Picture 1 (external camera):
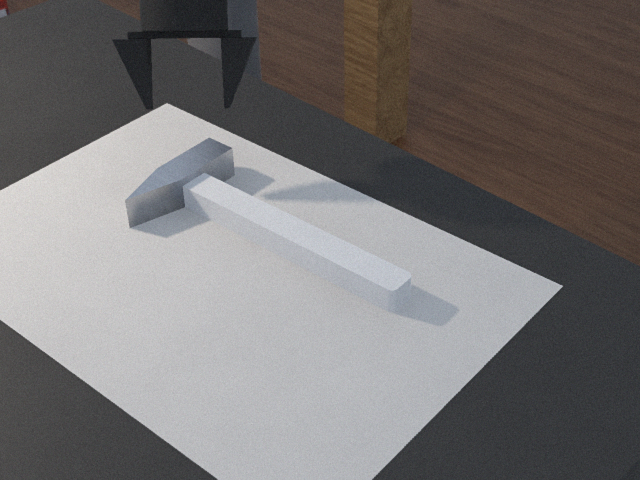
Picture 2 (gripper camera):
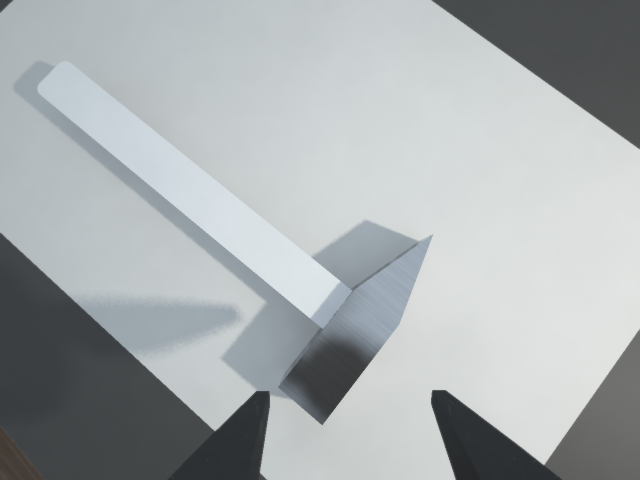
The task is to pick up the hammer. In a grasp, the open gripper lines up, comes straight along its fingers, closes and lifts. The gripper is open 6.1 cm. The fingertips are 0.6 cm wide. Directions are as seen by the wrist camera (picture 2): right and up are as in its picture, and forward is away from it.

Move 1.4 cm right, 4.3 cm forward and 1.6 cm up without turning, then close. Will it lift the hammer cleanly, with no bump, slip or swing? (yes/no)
no
